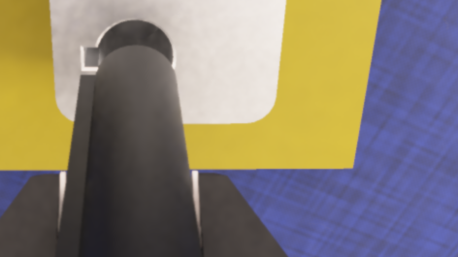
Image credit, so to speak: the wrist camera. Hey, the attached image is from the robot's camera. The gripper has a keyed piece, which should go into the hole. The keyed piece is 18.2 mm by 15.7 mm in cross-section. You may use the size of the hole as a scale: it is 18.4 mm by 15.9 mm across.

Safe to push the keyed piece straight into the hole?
Yes. It's lined up and straight, so guide it straight in.
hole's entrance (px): (134, 58)
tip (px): (135, 84)
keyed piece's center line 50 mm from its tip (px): (139, 235)
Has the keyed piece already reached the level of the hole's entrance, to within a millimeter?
no
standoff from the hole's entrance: 14 mm
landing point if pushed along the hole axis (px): (134, 58)
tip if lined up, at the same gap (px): (135, 84)
